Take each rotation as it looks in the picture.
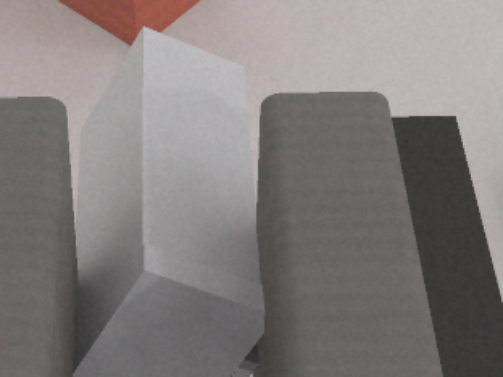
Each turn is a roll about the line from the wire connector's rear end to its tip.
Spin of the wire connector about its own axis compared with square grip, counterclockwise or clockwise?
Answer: Clockwise
